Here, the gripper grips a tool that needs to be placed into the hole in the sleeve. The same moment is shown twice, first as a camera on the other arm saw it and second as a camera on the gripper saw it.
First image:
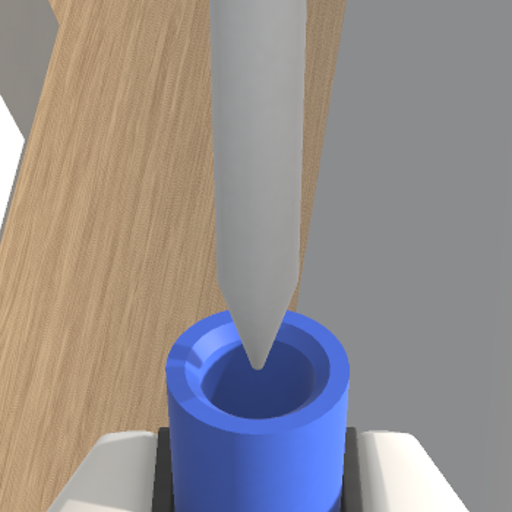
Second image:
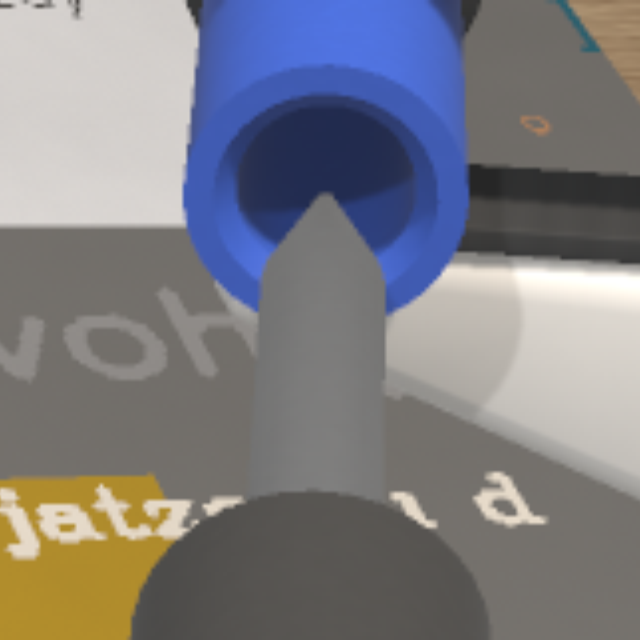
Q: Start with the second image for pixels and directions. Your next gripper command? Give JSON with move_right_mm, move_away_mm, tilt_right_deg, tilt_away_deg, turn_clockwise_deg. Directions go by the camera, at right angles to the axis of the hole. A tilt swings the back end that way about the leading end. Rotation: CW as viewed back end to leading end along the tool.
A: {"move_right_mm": 0.0, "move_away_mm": 0.0, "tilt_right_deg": 0, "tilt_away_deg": 0, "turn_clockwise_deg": 0}
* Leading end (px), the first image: (257, 365)
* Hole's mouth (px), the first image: (257, 367)
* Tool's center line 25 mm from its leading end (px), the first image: (257, 52)
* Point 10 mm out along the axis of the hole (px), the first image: (257, 257)
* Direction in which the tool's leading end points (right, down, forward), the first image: [0.00, 0.73, 0.68]
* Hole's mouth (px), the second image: (325, 199)
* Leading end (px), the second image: (325, 201)
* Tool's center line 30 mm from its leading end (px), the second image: (313, 554)
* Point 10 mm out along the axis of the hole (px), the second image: (322, 305)
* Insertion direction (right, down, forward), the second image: [0.03, -0.62, 0.78]
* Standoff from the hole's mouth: 0.2 mm
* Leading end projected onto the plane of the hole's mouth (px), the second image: (325, 199)
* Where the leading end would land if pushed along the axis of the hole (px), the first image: (257, 367)
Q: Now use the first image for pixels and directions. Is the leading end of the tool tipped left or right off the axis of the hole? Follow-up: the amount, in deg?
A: 0.0°
